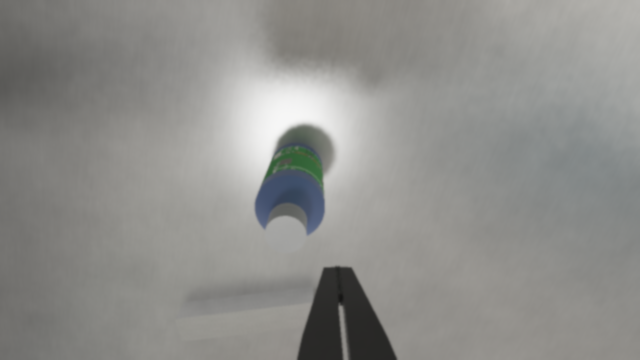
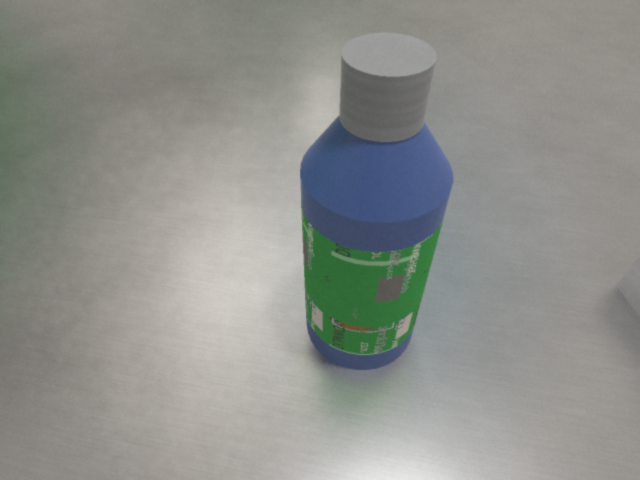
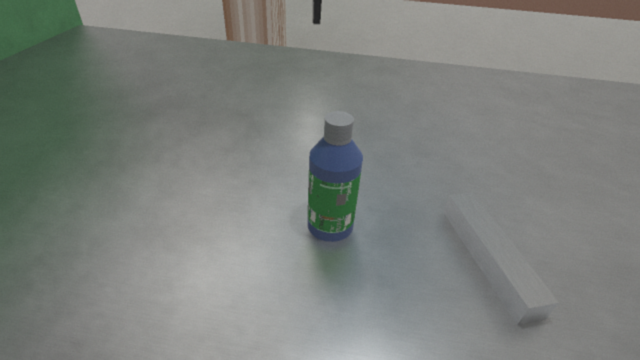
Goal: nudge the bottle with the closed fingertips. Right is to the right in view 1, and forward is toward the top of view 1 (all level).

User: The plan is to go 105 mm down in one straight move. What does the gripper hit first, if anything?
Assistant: Nothing
